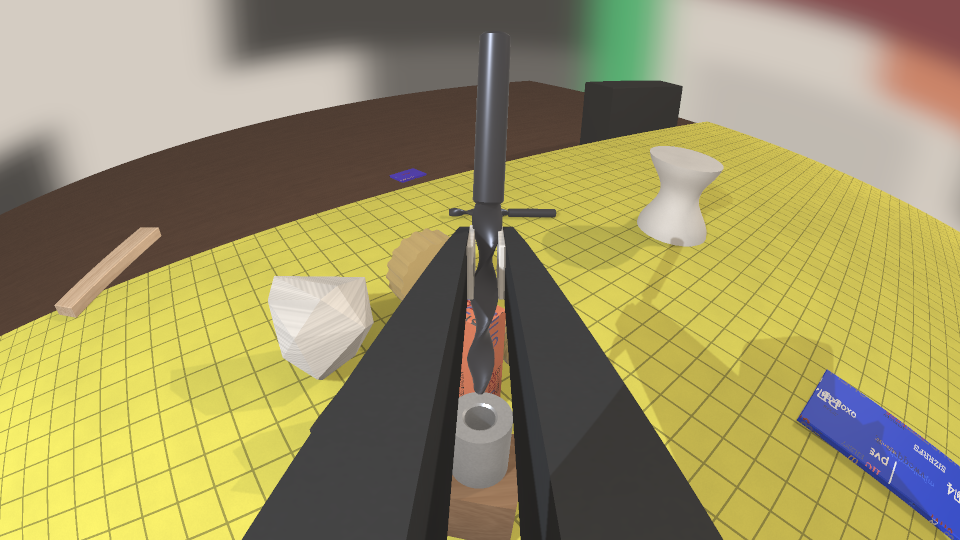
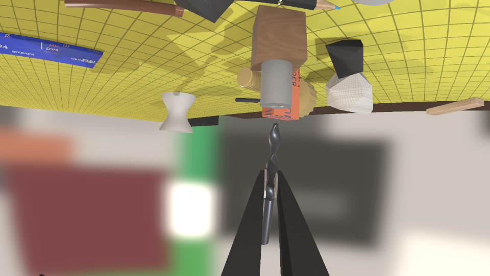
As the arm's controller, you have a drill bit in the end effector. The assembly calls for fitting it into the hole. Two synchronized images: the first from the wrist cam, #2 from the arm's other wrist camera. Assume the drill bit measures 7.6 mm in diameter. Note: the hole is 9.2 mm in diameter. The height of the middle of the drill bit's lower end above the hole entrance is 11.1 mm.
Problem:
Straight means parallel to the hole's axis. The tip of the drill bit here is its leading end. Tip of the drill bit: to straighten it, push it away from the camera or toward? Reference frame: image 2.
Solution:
Away
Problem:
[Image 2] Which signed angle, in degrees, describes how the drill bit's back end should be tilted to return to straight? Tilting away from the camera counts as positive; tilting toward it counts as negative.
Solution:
-17°
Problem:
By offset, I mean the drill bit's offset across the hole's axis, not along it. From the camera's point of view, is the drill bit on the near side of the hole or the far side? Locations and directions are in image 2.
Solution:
The far side.
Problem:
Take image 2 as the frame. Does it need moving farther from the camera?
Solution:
No.
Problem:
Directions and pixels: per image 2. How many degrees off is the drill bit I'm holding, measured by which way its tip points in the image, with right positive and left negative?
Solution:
2°
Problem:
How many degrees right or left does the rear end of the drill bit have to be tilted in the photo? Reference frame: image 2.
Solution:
2° right.
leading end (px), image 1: (479, 387)
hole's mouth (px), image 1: (480, 416)
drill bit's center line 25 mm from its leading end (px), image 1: (483, 304)
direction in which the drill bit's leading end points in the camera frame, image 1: [-0.04, 0.96, 0.28]
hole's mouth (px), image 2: (275, 106)
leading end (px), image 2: (275, 124)
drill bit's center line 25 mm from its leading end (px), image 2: (272, 162)
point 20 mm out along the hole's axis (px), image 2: (274, 138)
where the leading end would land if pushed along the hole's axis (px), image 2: (276, 106)
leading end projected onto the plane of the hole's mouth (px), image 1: (478, 411)
